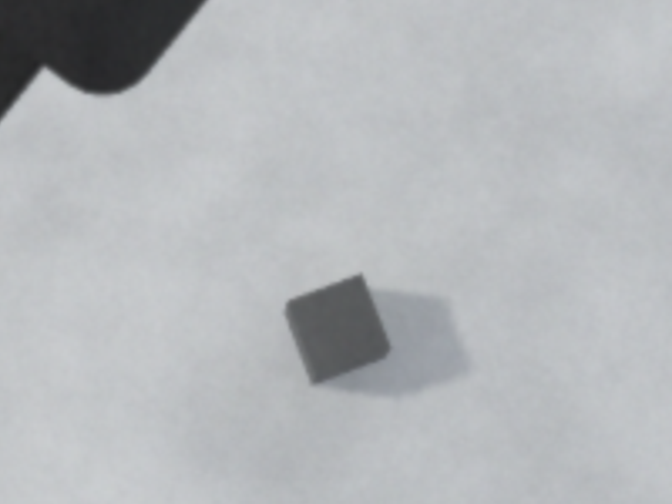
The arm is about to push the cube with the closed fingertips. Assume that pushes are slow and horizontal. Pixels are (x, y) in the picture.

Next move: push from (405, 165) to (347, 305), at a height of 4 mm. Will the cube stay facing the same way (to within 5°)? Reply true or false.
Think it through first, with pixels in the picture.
In the picture, it goes mostly down.
The center of mass is at (336, 330).
The push's line passes through the center of mass.
Pushing down, through the center of mass, slides it with almost no turn.
Answer: true
